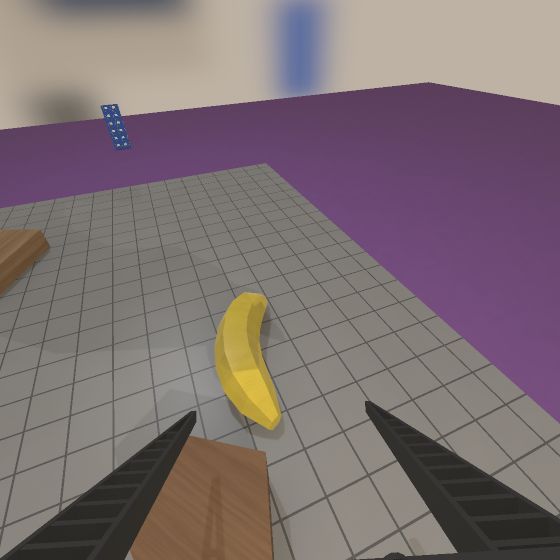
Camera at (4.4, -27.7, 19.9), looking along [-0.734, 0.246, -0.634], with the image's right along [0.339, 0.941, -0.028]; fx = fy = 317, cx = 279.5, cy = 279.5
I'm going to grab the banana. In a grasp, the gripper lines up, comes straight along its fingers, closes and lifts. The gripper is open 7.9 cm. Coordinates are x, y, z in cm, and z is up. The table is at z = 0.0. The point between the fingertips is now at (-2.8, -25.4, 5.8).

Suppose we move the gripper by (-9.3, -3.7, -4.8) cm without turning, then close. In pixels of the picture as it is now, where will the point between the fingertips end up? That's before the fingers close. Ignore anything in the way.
(193, 349)

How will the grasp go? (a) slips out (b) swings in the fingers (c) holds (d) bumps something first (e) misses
d

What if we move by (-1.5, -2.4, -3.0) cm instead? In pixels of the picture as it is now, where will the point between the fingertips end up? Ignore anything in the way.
(230, 429)

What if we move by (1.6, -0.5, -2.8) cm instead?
(285, 474)

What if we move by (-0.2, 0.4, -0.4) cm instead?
(288, 409)

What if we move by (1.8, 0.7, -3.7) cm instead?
(309, 476)

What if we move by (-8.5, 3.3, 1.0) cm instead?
(283, 273)

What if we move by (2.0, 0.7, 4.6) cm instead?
(318, 386)

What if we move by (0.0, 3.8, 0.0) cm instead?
(352, 385)
